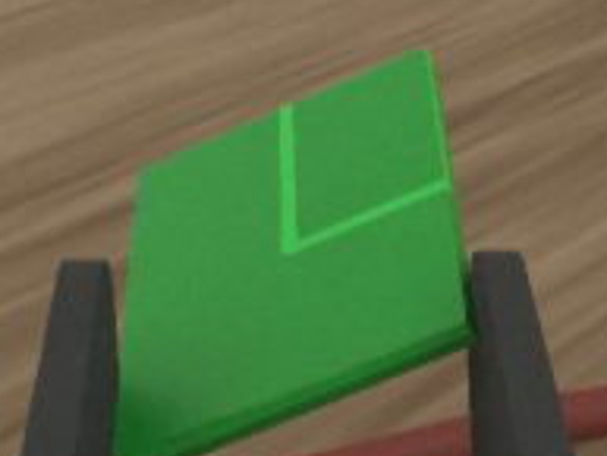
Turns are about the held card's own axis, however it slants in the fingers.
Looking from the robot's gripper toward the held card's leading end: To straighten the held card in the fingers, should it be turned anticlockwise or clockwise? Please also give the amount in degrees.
25.2 degrees clockwise
